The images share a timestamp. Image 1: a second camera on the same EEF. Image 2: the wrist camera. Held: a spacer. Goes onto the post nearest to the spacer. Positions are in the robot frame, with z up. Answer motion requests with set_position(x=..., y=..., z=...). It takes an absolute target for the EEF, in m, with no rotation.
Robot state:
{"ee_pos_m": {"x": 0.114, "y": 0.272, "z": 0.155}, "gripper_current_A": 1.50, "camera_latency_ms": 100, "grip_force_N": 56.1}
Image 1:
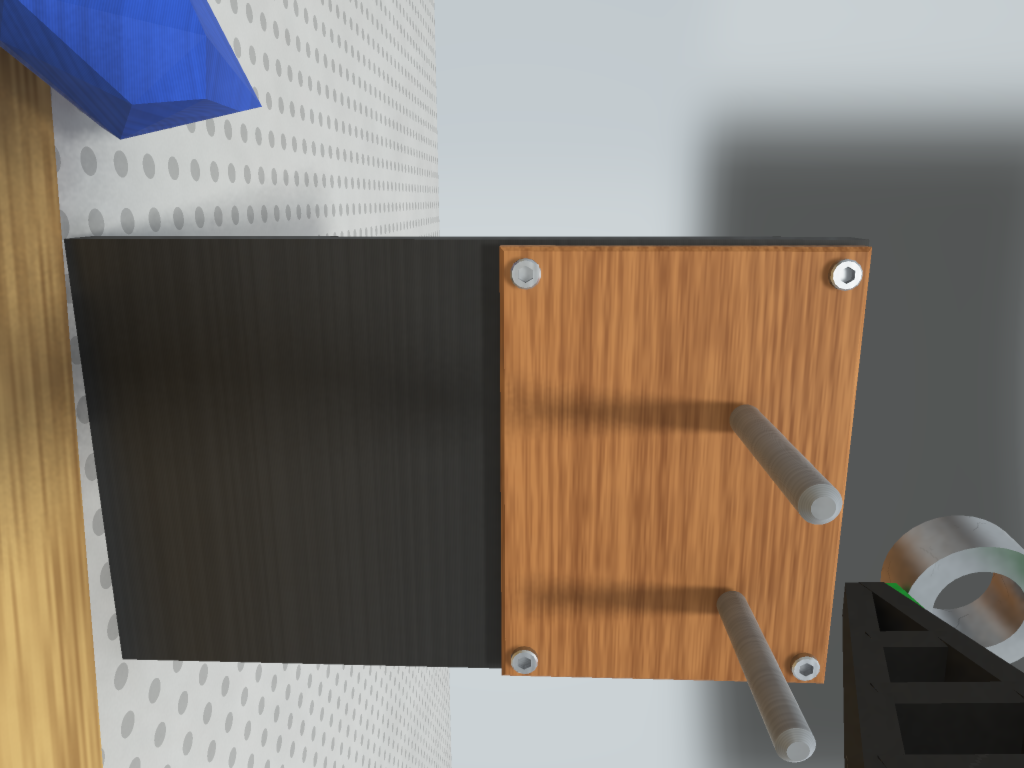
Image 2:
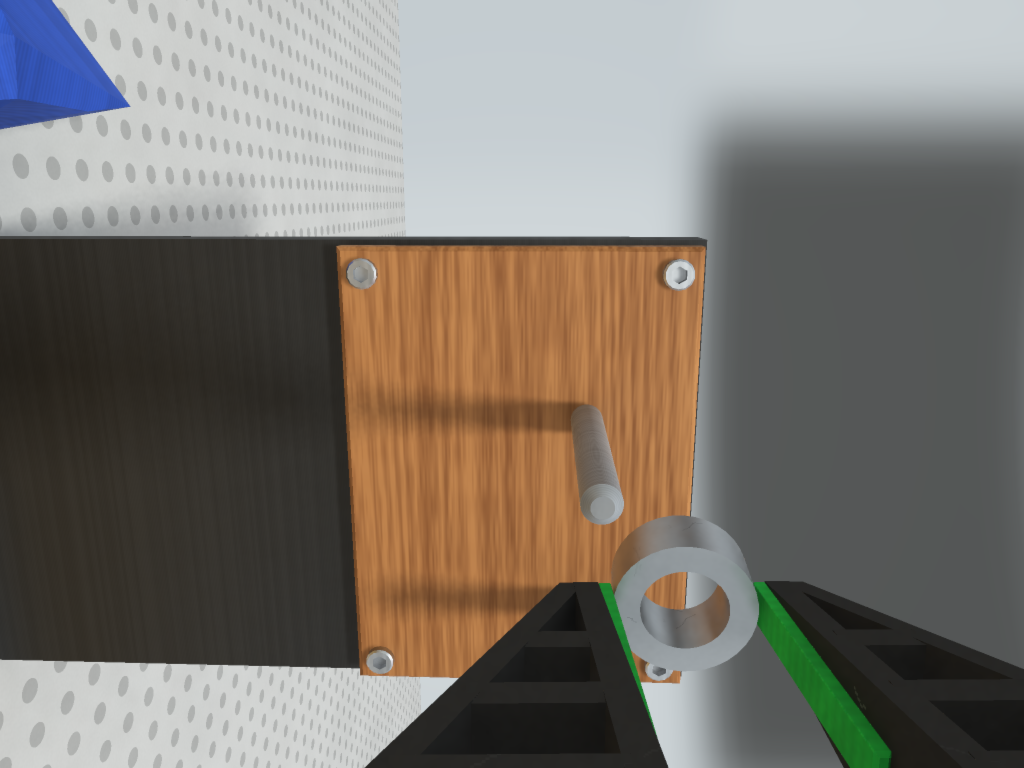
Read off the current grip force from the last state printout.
56.1 N
